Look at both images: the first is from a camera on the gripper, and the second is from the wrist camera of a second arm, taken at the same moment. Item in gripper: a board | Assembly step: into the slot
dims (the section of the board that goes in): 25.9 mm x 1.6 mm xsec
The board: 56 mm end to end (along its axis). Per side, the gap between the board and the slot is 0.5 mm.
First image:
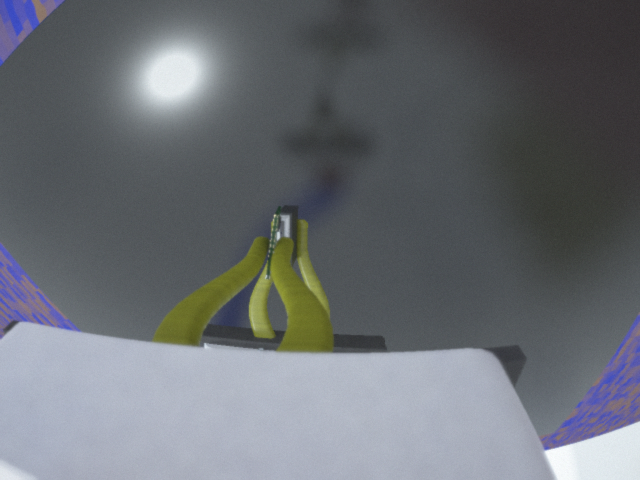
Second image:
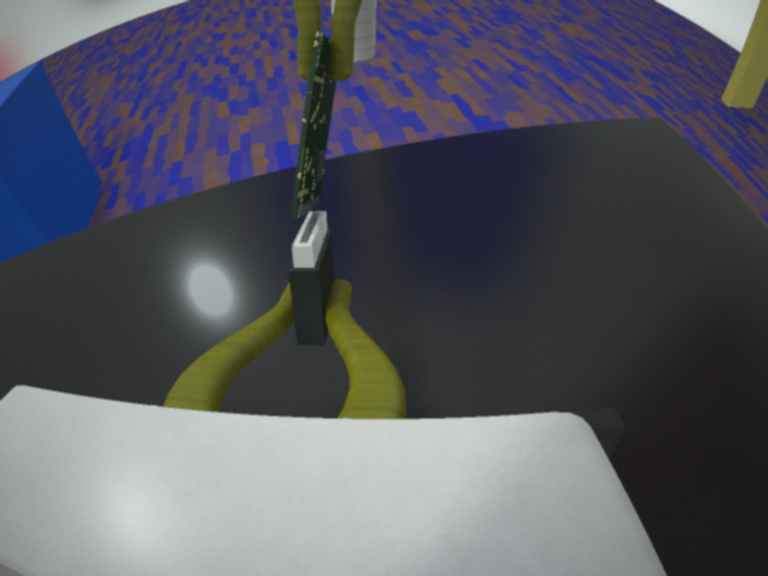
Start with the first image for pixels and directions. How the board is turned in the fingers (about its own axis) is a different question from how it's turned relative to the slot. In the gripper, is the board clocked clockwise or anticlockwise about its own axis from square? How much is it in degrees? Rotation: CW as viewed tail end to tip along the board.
9° clockwise
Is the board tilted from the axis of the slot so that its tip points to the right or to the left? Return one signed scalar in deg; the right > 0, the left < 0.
-9
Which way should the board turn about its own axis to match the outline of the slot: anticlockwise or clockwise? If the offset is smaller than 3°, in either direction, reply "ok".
Anticlockwise
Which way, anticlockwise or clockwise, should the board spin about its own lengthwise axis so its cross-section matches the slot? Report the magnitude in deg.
8° anticlockwise
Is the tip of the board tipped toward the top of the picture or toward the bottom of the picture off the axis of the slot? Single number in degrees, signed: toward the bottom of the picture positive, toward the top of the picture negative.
6
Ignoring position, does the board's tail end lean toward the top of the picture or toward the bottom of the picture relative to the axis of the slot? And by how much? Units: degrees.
6° up
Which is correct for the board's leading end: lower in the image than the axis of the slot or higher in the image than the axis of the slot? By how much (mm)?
8.9 mm higher
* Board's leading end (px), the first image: [276, 229]
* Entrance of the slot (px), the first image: [282, 244]
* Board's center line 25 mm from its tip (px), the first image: [274, 236]
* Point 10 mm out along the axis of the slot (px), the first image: [278, 249]
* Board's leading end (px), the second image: [306, 212]
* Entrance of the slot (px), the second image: [310, 226]
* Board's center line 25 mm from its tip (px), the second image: [315, 136]
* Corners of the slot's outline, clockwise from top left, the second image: [313, 212], [320, 212], [307, 242], [298, 242]
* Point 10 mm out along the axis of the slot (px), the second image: [308, 195]
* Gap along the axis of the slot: 1.8 mm
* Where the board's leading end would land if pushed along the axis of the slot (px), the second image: [306, 217]
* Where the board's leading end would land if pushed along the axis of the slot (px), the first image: [277, 228]
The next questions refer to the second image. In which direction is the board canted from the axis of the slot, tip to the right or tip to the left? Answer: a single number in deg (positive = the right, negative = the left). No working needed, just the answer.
-10
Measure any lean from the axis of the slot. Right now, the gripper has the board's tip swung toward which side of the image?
Left
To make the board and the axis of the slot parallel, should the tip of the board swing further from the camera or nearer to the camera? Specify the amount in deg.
4° further
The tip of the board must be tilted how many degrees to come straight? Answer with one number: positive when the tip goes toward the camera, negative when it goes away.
-4°
